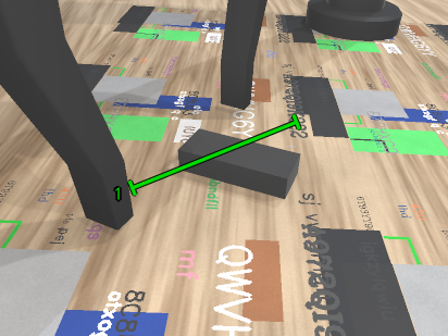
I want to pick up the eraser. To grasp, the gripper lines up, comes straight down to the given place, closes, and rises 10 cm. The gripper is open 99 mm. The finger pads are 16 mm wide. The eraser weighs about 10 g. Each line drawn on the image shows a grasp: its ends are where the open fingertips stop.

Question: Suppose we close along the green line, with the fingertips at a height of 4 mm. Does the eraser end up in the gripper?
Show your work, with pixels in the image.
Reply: Open fingertips: (132, 188) and (296, 122)
Way in: clear.
The fingers overlap it by 7 mm from their tips.
Width at the pads: 27 mm
Once gripped, the pads press on it head-on.
Weight: about 10 g
Center of mass: (239, 161), 15 mm horizontally from the middle of where it's gripped
The pads can hold that.
Answer: Yes.
